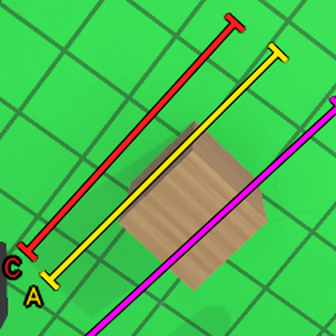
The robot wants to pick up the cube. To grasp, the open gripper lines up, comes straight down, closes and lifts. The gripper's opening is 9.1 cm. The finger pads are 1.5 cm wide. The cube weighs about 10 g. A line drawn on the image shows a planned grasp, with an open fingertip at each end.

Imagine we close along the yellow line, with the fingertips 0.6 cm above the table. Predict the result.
It's held firmly, and lifts cleanly.
